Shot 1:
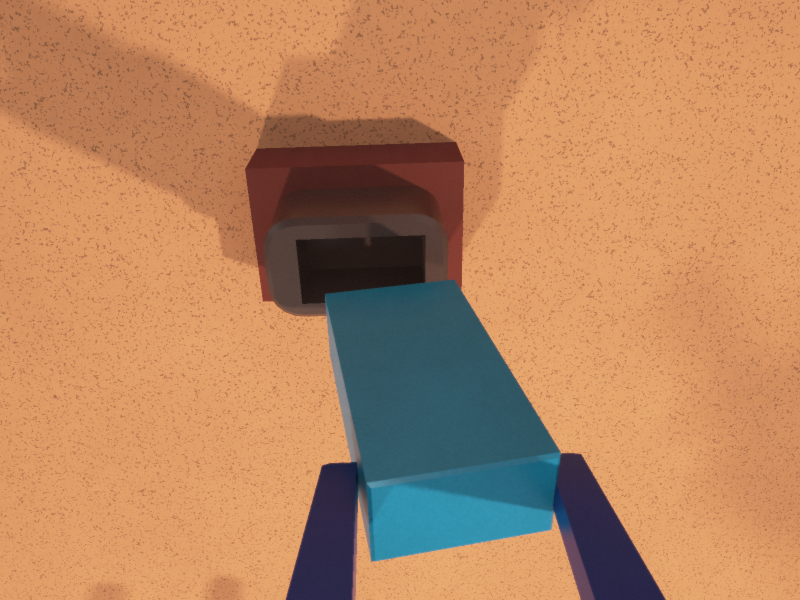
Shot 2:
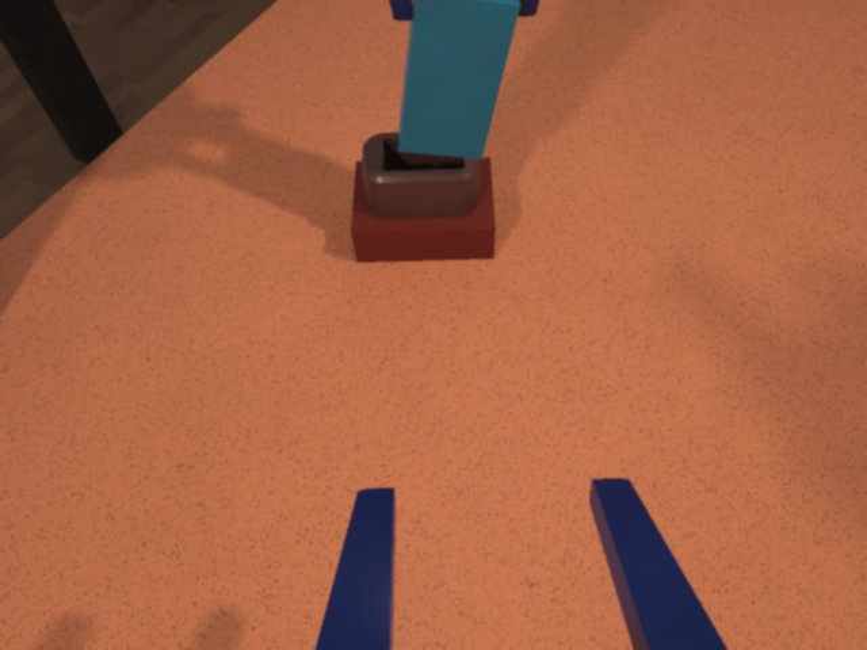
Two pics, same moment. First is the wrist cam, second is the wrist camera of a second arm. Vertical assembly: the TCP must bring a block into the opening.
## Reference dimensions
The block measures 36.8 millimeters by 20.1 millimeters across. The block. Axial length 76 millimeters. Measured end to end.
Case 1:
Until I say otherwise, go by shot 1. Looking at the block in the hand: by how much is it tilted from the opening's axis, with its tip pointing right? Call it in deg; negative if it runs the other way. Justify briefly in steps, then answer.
Tip at [391, 316]
50 mm back along its center line: [432, 424]
If it were straight, that would be at [396, 427]
The difference has a component of 36.4 px right
At about 4.51 px/mm, that's 36.4 / 4.51 = 8.1 mm
Its back end leans asin(8.1 / 50) = 9° that way, so its tip points left
Answer: -9
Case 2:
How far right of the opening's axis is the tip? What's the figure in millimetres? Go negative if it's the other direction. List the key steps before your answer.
Tip at [391, 316], opening at [362, 270]
Gap along the axis ≈ 15.2 mm
Pushed straight in, it lands at [390, 292]
Its miss has a component of 27.5 px right
Scale that way ≈ 3.3 px/mm
Offset = 27.5 / 3.3 = 8.3 mm
Answer: 8.3
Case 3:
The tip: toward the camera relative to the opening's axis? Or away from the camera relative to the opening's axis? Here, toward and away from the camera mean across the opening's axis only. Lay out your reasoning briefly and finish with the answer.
Shot 1: tip at [391, 316], opening at [362, 270]
Shot 2: tip at [439, 140], opening at [423, 153]
Let g be the gap along the axis, d the offset away from shot 1's camera, and s the offset to the right in shot 1
s ≈ 8.3 mm
In shot 1 it looks 13.0 mm out along the axis: 0.43 g + 0.9 d - 0.04 s = 13.0
In shot 2 it looks 5.3 mm out along the axis: 0.72 g - 0.69 d - 0.05 s = 5.3
Solving: g = 15.2 mm, d = 7.6 mm
Answer: Away
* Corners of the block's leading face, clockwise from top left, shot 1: [327, 294], [451, 280], [450, 336], [332, 351]
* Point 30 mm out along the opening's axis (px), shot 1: [360, 319]
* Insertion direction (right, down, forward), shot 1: [-0.03, -0.47, 0.88]
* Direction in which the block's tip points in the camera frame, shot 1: [-0.20, -0.46, 0.87]
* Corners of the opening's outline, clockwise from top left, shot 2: [383, 138], [463, 136], [464, 168], [382, 171]
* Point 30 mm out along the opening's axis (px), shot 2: [420, 102]
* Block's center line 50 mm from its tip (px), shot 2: [457, 44]
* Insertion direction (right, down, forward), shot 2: [0.03, 0.55, 0.84]
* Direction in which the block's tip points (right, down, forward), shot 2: [-0.13, 0.54, 0.83]
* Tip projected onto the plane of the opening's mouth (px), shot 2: [440, 165]
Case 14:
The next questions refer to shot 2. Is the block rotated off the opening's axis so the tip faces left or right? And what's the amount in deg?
Left, 9 degrees
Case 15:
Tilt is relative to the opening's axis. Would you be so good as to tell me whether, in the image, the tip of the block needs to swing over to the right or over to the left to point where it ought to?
It needs to swing 9° over to the right.
